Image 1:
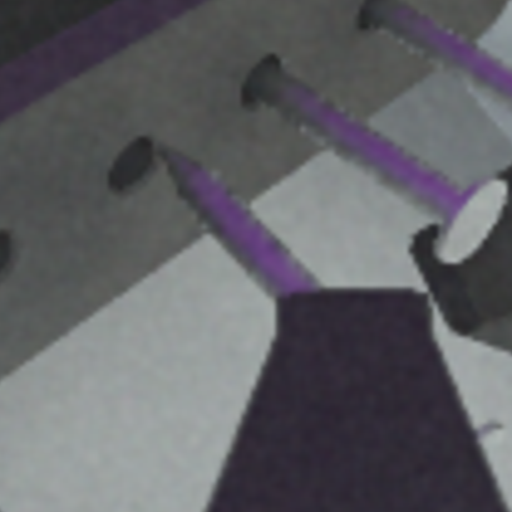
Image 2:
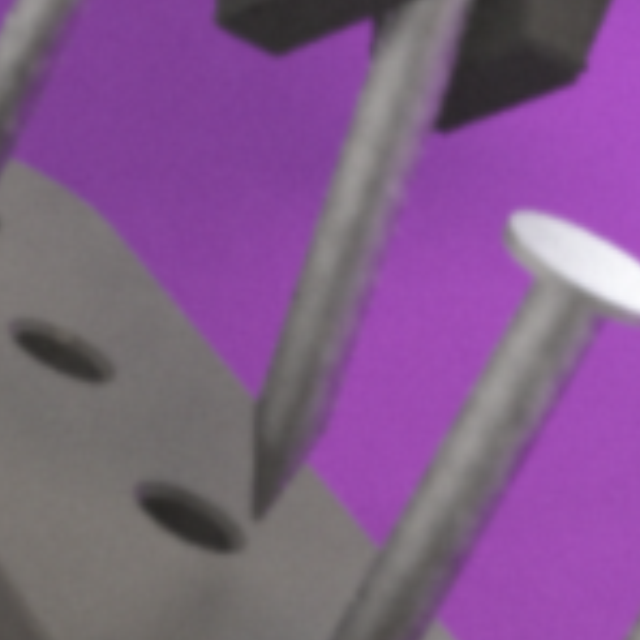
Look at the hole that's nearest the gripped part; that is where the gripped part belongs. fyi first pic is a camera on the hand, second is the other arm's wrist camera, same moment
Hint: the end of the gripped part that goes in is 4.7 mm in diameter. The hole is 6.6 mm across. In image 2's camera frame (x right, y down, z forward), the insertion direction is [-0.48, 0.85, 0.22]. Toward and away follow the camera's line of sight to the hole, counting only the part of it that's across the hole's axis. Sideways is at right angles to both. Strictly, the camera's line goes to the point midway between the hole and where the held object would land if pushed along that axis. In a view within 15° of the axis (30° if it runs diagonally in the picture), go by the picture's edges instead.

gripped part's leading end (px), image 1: (160, 145)
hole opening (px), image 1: (135, 166)
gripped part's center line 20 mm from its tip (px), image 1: (279, 274)
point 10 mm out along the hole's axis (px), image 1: (199, 215)
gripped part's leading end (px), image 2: (256, 519)
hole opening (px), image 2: (190, 517)
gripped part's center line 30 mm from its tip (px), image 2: (408, 74)
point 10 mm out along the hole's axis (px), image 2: (264, 383)
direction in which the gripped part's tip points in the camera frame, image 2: [-0.33, 0.92, 0.23]
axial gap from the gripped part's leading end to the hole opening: 2 mm
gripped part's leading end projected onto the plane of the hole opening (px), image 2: (243, 543)
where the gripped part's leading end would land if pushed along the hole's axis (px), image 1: (149, 136)
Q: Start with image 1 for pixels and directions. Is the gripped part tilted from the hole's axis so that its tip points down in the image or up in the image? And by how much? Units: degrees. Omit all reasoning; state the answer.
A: up, 9 degrees
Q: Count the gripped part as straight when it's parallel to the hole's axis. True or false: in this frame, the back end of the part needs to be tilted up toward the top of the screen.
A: True
